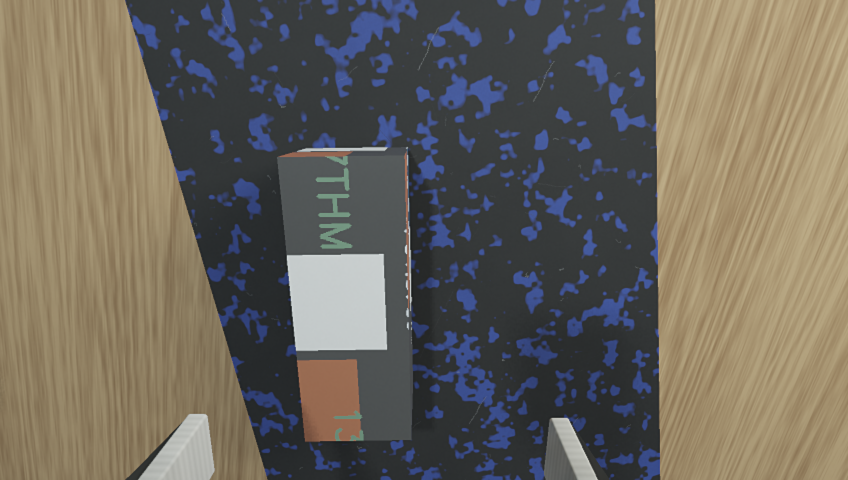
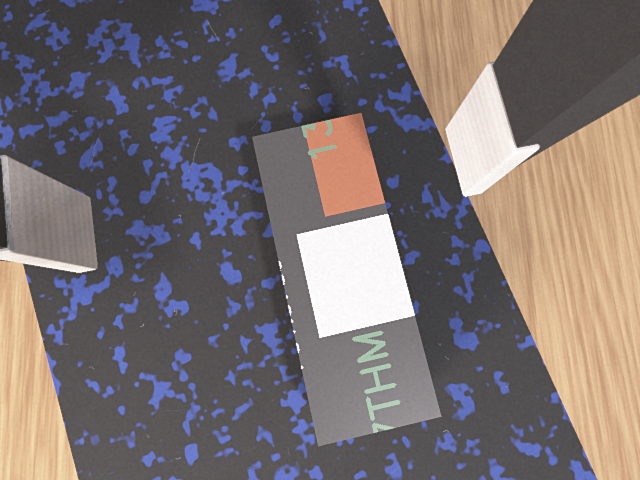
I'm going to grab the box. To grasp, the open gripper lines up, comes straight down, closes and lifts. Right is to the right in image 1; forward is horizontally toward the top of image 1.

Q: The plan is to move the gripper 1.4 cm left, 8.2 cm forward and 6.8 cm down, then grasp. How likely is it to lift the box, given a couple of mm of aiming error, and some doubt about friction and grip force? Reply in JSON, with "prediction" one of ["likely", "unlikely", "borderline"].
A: {"prediction": "unlikely"}

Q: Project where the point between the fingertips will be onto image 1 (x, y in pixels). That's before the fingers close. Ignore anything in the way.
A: (351, 126)

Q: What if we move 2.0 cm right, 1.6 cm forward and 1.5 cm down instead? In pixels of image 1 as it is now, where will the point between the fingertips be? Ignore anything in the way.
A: (450, 362)

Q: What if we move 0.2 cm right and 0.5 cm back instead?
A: (388, 458)
